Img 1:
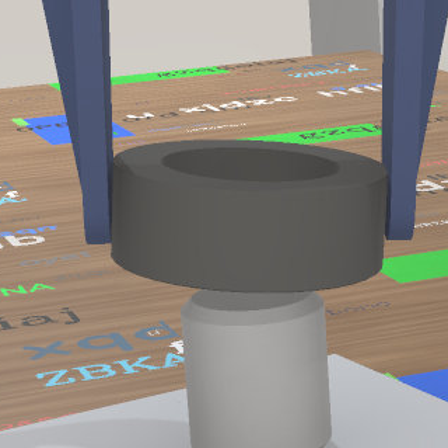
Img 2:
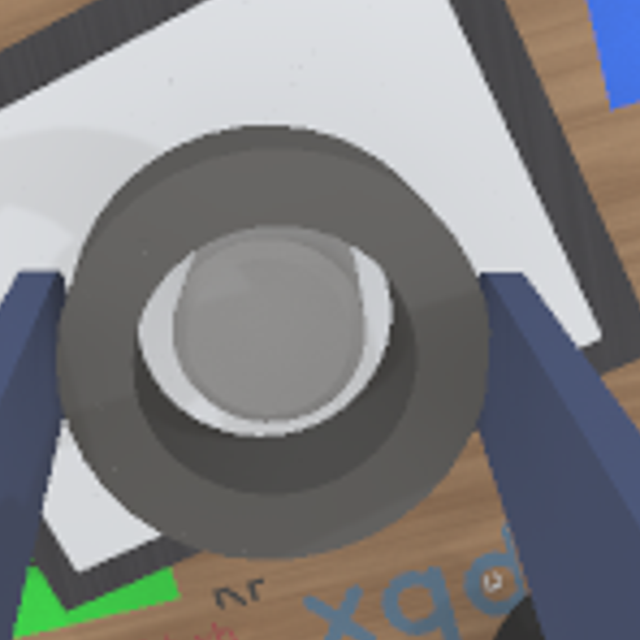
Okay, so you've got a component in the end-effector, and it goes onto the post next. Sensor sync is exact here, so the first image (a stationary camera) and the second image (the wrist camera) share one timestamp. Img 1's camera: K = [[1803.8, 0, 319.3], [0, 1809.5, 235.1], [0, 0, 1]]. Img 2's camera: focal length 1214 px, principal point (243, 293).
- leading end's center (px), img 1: (247, 258)
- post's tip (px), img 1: (251, 294)
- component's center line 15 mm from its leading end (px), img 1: (250, 173)
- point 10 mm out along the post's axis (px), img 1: (247, 237)
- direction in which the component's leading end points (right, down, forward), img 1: [-0.05, 0.97, 0.22]
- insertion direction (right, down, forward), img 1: [0.06, 0.97, 0.23]
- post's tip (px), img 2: (268, 338)
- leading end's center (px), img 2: (264, 318)
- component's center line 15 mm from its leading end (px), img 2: (274, 359)
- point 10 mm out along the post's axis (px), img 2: (265, 364)
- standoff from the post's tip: 5.3 mm
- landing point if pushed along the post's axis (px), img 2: (265, 305)
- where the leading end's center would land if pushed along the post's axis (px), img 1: (249, 288)

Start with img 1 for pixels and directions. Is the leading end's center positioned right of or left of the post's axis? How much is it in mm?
left, 0.3 mm

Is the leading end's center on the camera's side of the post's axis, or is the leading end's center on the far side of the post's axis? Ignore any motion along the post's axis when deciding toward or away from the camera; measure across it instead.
far side

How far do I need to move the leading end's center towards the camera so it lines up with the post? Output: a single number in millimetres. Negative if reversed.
+4.3

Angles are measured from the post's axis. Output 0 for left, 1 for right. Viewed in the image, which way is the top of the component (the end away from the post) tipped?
1

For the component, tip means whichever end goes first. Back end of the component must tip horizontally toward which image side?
Left
